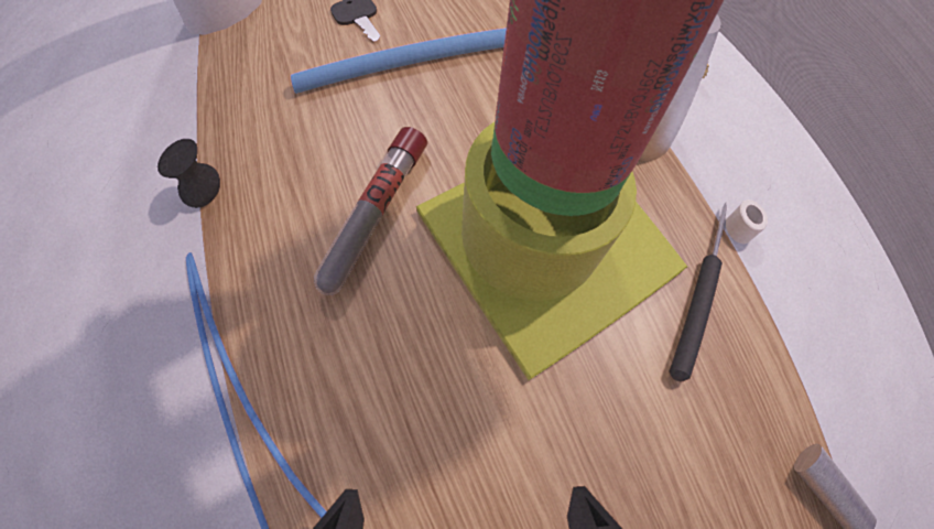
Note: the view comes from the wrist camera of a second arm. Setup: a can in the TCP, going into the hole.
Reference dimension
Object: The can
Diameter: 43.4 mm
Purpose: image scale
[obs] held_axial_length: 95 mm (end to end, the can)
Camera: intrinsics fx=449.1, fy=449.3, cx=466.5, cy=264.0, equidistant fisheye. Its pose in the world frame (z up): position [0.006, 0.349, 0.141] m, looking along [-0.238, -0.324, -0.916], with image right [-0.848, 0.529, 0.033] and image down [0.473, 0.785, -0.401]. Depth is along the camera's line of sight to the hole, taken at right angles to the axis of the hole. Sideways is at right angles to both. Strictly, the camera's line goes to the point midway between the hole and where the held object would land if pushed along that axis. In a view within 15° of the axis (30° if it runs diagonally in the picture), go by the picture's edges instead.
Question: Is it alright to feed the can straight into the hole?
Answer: Yes. It's lined up and straight, so push it straight in.
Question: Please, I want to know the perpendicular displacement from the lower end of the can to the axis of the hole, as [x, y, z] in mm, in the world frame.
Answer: [0.3, 0.0, 0.0]
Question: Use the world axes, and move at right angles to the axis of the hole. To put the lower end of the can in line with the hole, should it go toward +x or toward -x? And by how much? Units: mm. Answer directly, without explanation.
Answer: +x, 0.3 mm
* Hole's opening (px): (553, 174)
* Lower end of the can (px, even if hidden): (559, 159)
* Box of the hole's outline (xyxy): [483, 121, 619, 236]
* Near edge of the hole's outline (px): (533, 231)
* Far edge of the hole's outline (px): (569, 126)
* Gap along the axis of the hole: 8.0 mm
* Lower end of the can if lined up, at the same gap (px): (558, 159)
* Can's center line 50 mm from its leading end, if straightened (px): (600, 34)
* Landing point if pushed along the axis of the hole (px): (554, 173)
